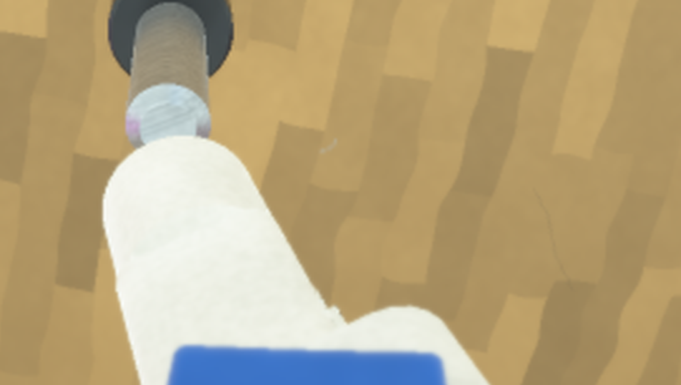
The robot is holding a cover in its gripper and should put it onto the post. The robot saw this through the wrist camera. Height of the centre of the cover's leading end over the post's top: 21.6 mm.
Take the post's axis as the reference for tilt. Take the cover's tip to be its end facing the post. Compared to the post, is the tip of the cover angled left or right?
Left.
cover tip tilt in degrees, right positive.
-9
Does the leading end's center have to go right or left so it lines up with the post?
Left
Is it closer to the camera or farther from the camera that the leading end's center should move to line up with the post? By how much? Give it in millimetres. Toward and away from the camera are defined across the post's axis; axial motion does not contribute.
0.9 mm farther
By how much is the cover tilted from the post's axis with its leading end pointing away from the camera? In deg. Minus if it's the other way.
1
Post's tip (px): [167, 130]
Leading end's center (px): [178, 206]
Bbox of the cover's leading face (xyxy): [102, 134, 254, 274]
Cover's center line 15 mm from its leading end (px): [208, 279]
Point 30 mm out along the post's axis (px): [165, 256]
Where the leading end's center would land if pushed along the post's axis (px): [178, 122]
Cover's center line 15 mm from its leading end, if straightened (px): [179, 283]
